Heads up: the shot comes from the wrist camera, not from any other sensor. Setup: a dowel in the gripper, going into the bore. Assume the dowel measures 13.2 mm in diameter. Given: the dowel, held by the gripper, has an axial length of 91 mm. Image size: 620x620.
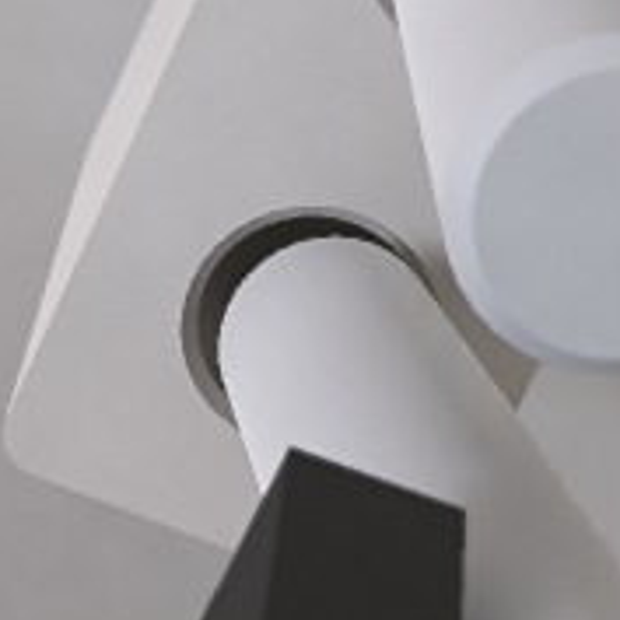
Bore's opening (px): (311, 329)
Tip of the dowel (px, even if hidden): (326, 339)
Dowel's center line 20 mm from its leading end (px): (384, 450)
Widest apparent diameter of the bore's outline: 229 px
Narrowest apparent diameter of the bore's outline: 213 px
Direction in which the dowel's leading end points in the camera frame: [-0.24, -0.14, 0.96]
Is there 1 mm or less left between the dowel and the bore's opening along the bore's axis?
Yes
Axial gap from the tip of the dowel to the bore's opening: 1.0 mm
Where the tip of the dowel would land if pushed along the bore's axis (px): (326, 333)
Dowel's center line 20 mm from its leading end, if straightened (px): (333, 481)
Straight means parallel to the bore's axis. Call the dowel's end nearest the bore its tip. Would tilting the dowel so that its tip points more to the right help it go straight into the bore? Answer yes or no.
yes
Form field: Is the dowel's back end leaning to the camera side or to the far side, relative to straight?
The back end leans 4° to the camera side.
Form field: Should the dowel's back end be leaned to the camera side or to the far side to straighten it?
The back end should be leaned 4° to the far side.
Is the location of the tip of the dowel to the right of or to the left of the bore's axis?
Right
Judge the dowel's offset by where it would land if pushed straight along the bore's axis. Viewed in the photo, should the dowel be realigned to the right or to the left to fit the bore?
Left
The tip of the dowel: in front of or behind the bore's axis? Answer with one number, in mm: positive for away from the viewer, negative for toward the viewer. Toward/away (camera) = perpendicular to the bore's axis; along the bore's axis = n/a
0.3
